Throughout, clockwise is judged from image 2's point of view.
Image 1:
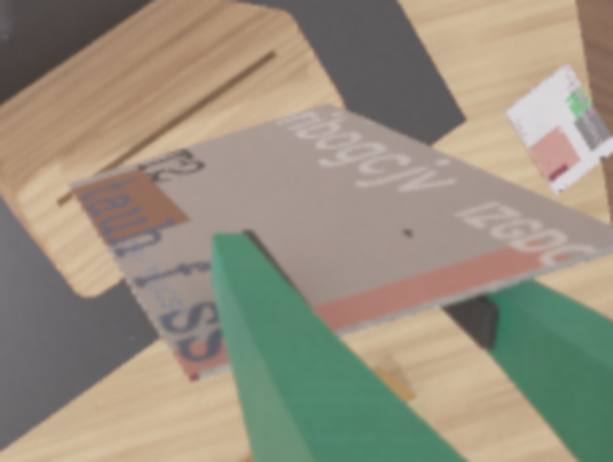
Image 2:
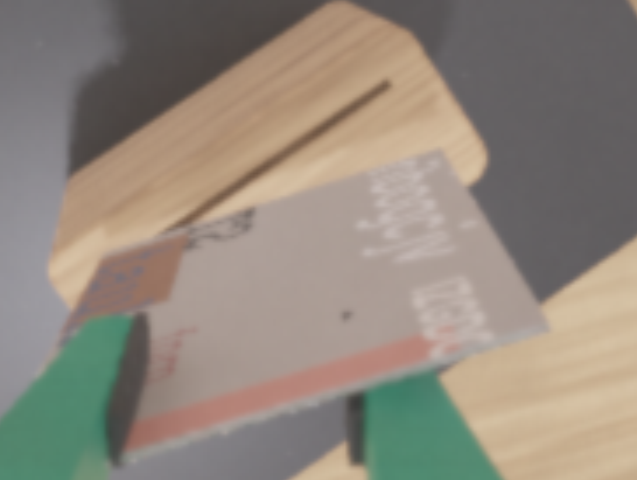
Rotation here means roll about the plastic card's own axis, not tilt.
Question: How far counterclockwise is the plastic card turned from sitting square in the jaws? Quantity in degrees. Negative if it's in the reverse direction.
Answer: +17
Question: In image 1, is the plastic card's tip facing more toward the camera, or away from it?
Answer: Away
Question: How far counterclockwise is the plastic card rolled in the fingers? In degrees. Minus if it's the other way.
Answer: +17
